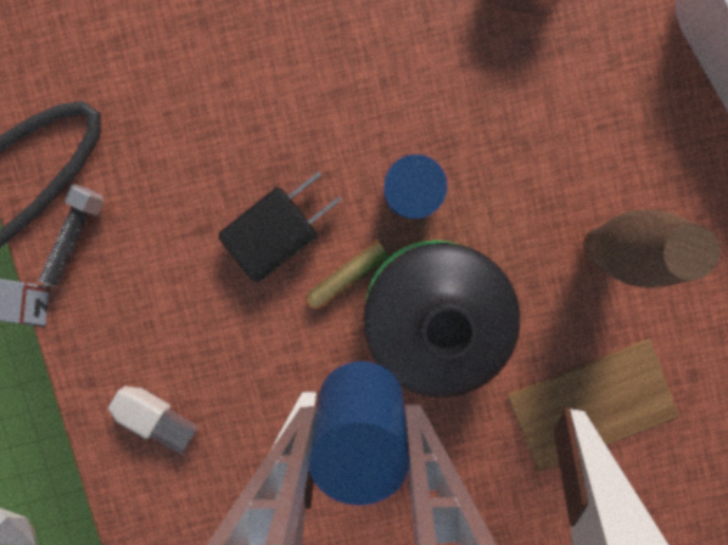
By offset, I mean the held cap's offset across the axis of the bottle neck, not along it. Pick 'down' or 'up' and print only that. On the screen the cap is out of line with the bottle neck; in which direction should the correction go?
up
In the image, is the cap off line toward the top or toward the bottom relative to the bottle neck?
Toward the bottom
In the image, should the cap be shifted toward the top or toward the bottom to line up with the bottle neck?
Toward the top
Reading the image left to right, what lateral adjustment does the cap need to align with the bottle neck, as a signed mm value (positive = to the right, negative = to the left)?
+28.3 mm
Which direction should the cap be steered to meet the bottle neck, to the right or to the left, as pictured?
It should be steered to the right.
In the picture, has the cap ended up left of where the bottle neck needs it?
Yes
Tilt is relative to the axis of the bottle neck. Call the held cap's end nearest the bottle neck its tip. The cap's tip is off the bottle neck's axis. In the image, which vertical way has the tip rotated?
Up
